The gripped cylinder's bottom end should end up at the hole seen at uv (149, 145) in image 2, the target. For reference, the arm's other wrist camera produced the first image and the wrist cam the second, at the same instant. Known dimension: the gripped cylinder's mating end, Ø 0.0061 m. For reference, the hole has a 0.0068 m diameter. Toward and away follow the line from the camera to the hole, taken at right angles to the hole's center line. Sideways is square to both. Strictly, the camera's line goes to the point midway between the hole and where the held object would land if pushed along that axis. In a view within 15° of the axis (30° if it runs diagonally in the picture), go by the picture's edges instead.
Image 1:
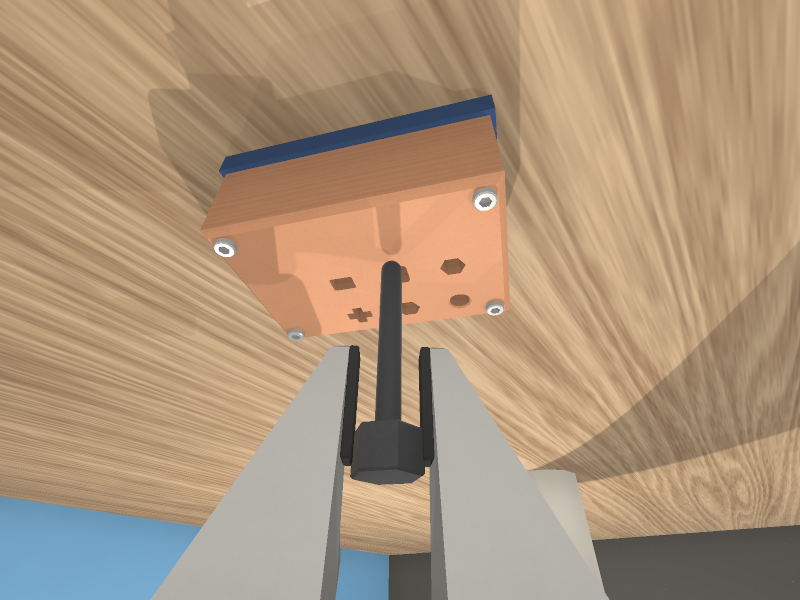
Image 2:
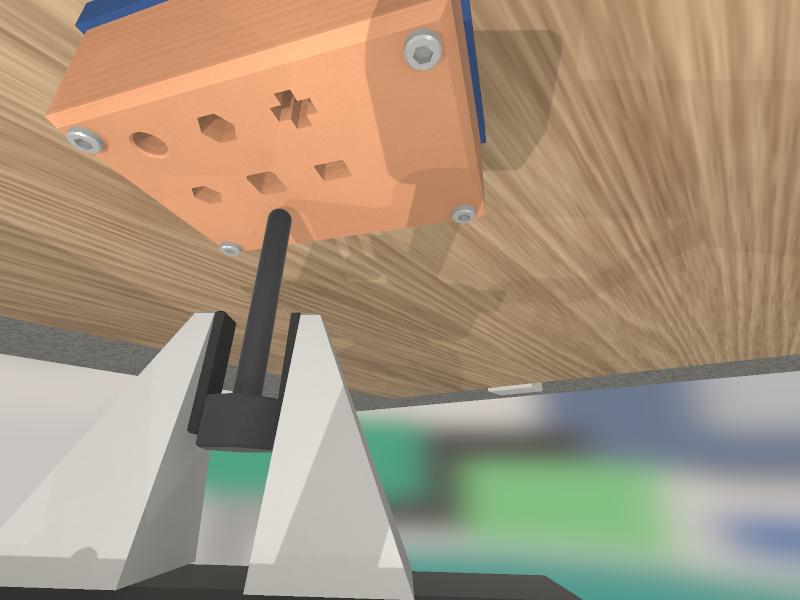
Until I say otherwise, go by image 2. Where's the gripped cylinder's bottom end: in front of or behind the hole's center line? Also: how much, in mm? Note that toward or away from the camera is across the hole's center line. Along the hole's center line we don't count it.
behind, 5.6 mm
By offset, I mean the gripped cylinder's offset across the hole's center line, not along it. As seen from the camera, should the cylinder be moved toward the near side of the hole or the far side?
near
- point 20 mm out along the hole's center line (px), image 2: [123, 222]
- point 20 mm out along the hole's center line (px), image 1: [465, 352]
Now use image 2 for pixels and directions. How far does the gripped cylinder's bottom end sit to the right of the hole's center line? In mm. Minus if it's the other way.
30.7
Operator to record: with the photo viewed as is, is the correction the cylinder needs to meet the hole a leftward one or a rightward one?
Leftward
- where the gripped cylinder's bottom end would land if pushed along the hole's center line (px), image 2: [282, 203]
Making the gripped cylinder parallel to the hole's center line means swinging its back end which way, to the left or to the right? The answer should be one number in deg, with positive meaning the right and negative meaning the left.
1
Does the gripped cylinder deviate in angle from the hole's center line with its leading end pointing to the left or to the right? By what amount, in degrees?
right, 1 degree
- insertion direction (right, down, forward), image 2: [0.02, -0.92, 0.39]
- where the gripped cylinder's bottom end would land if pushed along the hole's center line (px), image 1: [391, 257]
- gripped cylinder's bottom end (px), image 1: [391, 263]
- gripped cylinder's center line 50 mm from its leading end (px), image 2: [245, 403]
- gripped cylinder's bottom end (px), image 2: [281, 211]
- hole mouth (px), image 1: [459, 301]
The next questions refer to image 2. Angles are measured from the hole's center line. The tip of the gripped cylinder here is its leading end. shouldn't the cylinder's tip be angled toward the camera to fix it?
yes
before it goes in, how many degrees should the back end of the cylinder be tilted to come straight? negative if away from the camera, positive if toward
-2°
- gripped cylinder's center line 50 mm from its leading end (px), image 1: [387, 433]
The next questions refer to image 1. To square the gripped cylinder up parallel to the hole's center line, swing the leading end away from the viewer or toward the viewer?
away
